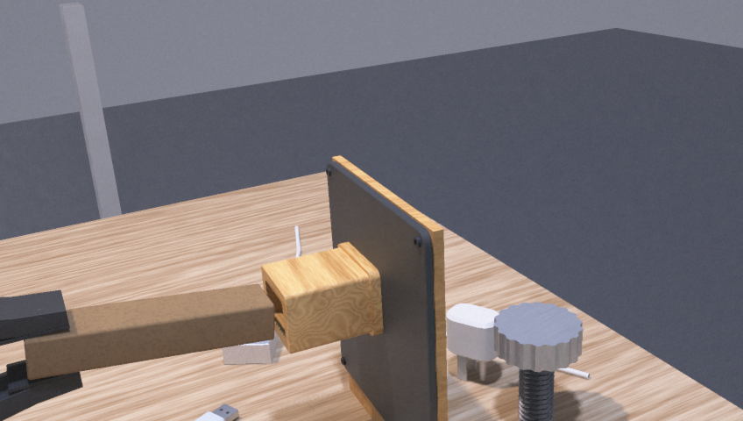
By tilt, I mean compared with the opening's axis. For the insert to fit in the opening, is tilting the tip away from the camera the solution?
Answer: No
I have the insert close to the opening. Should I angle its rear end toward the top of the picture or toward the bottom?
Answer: Bottom
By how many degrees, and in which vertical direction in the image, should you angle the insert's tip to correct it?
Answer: 5° up
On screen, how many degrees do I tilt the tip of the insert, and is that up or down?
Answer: 5°, up
